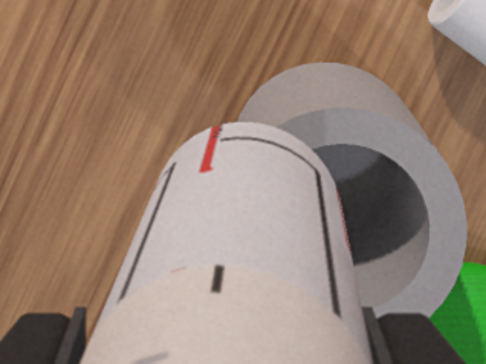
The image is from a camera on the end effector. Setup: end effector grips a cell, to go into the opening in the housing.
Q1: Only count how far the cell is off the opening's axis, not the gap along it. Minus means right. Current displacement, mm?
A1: 13.9 mm
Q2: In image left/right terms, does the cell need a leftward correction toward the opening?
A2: No
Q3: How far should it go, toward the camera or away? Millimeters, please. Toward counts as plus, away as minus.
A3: -10.1 mm
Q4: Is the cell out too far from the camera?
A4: No
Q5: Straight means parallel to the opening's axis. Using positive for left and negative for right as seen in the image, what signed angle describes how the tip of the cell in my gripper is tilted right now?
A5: -2°
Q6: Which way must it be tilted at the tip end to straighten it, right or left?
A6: left
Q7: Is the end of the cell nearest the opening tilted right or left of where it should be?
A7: right
